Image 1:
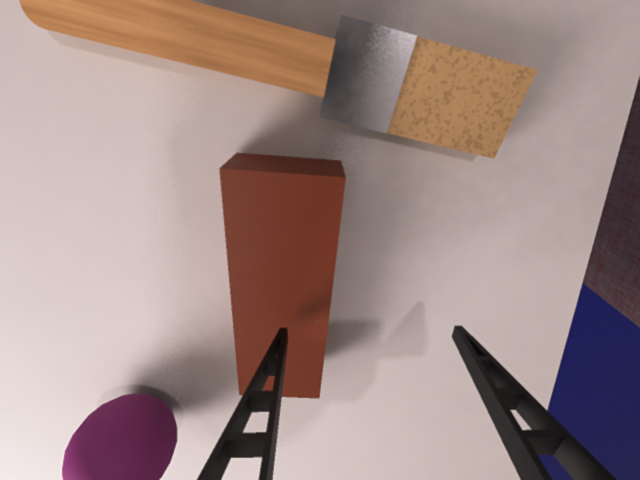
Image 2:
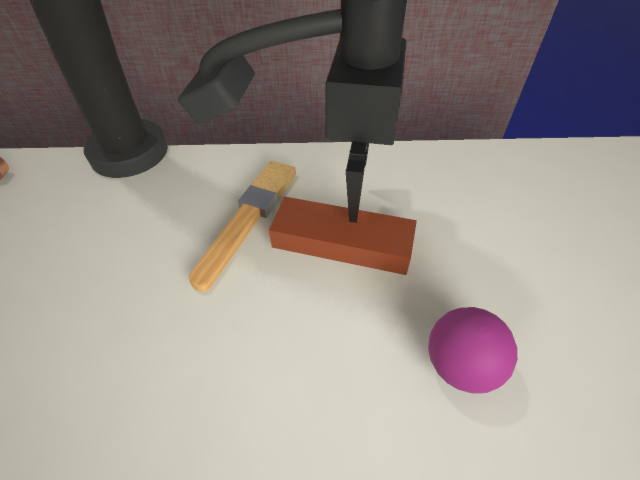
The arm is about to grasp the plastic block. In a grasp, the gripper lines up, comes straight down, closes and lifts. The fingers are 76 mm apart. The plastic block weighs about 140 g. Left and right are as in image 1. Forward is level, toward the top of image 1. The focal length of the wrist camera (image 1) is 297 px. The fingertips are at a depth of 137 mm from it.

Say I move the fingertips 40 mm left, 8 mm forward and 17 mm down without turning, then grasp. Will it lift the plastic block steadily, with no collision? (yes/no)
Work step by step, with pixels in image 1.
Open fingertips: (210, 296) and (362, 294)
Their height above the table: 14 mm
Way in: clear.
The fingers overlap it by 11 mm from their tips.
Width at the pads: 45 mm
Once gripped, the pads press on it about 5° from head-on.
Weight: about 140 g
Center of mass: (283, 292), 1 mm horizontally from the middle of where it's gripped
The pads can hold that.
Answer: yes

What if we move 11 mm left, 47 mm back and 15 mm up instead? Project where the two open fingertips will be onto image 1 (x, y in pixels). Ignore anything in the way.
(266, 426) and (421, 424)

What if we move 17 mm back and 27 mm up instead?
(284, 411) and (469, 409)
